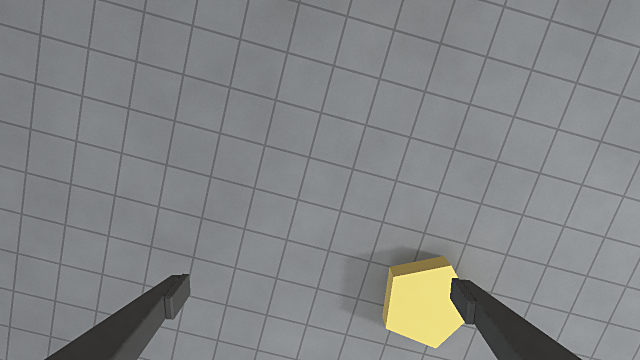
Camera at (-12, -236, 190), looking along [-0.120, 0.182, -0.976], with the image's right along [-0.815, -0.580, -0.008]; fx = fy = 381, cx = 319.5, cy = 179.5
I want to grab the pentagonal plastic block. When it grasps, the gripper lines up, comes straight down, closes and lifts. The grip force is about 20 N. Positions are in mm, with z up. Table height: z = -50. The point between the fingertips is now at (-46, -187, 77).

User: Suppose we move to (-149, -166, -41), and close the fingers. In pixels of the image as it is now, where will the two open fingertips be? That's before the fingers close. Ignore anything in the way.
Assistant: (366, 303) and (492, 305)

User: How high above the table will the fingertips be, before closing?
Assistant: 9 mm

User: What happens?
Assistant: It's held firmly, and lifts cleanly.

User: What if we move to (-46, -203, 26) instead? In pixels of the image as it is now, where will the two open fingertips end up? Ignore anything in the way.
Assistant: (247, 201) and (435, 204)

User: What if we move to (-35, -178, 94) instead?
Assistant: (121, 315) and (419, 320)

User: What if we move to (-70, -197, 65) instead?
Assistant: (274, 282) and (509, 286)

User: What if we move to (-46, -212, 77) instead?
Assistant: (231, 224) and (501, 228)
